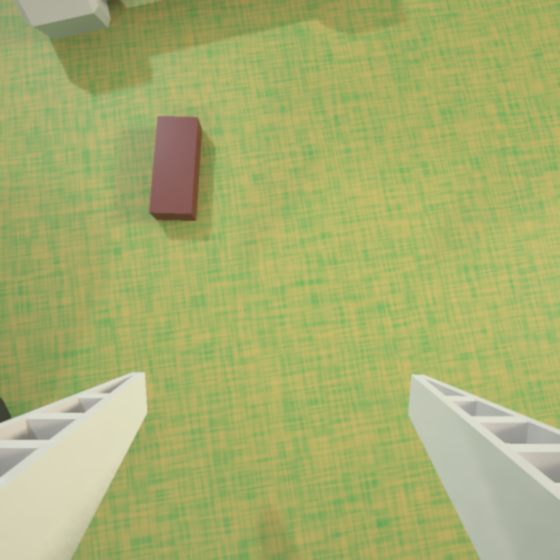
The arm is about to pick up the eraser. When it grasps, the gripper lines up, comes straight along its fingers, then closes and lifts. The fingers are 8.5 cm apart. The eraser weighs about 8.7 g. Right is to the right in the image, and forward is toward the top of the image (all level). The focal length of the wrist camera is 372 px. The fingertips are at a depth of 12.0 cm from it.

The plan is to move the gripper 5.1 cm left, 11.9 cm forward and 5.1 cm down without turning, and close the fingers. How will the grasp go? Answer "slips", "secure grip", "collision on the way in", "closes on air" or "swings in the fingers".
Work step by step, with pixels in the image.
Open fingertips: (94, 137) and (261, 139)
Their height above the table: 0.4 cm
Way in: clear.
The fingers overlap it by 1.0 cm from their tips.
Width at the pads: 1.9 cm
Once gripped, the pads press on it head-on.
Weight: about 8.7 g
Center of mass: (176, 168)
The pads can hold that.
Answer: secure grip

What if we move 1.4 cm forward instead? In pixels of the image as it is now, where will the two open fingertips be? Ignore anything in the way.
(148, 349) and (407, 351)

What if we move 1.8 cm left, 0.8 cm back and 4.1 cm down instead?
(137, 398) and (336, 400)

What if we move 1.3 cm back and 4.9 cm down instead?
(183, 408) and (373, 410)

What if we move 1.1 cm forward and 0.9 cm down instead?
(157, 355) and (398, 357)

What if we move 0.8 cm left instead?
(122, 392) and (386, 394)

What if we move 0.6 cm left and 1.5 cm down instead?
(144, 387) and (380, 389)

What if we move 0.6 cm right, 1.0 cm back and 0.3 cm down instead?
(166, 421) and (426, 423)
